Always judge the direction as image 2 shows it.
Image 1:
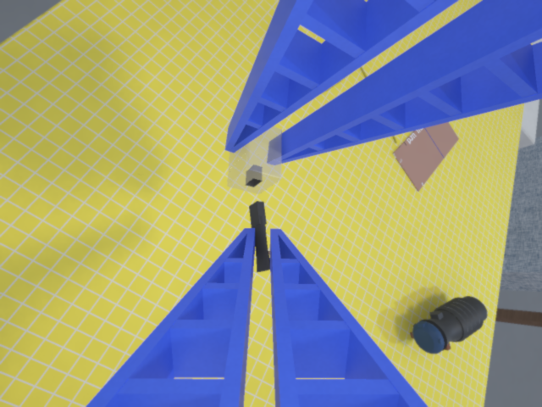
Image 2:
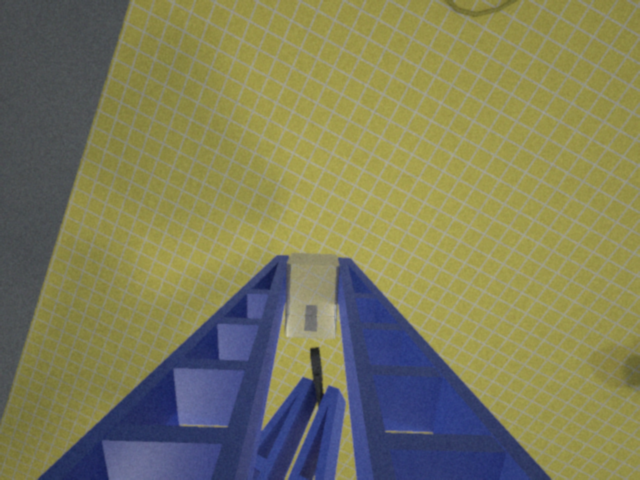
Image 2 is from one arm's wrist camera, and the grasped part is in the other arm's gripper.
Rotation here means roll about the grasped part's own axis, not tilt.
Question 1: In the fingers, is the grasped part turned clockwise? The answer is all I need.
no
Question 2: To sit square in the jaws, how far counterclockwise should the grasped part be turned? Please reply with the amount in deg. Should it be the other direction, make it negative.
-30.7
